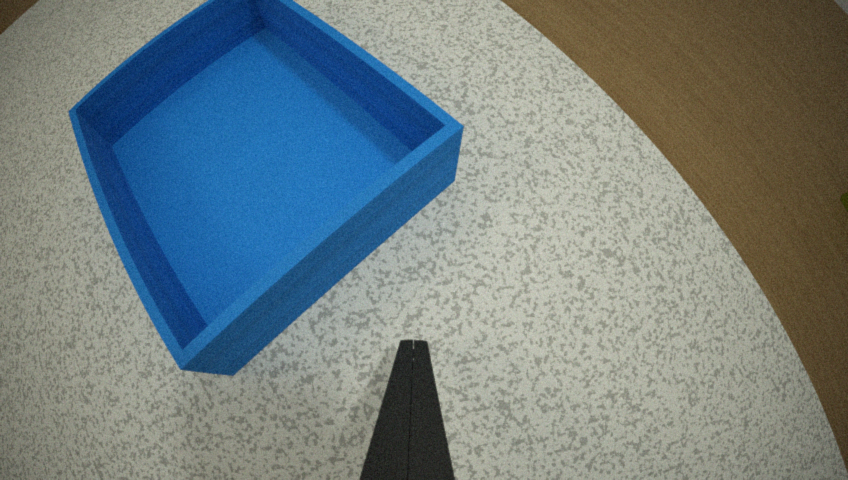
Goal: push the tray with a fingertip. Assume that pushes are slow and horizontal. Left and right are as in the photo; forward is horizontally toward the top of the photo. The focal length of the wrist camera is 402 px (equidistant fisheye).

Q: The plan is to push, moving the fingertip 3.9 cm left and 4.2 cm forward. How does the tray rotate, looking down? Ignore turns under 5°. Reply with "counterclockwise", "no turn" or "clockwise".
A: no turn

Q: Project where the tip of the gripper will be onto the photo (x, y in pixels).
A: (300, 216)
